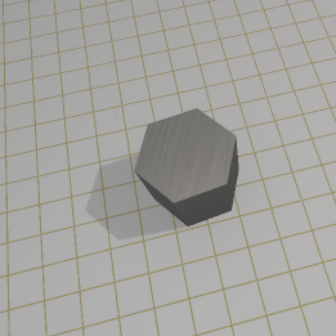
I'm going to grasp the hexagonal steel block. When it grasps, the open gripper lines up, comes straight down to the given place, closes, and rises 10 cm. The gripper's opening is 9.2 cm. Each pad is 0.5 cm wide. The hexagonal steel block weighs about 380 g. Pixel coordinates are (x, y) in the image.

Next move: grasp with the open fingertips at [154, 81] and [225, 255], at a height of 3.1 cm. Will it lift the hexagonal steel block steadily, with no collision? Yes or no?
Yes
